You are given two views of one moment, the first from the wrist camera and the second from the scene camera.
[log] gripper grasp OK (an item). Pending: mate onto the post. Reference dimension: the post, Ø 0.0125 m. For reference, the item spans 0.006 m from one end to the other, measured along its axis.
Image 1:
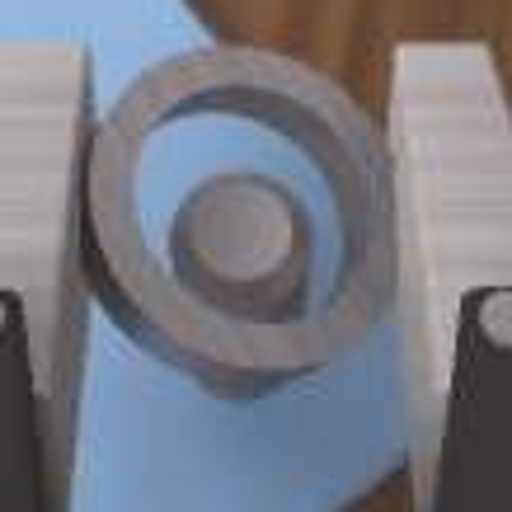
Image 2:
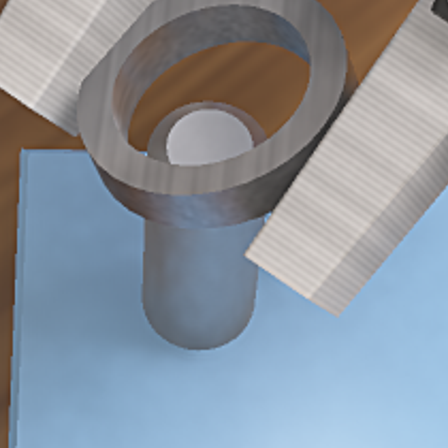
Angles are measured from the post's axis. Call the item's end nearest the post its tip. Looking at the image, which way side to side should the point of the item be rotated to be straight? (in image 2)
Left
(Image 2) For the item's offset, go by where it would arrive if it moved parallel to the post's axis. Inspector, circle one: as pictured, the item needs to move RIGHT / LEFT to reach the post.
Left
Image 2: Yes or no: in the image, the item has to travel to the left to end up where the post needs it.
Yes
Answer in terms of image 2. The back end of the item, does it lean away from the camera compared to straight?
Yes
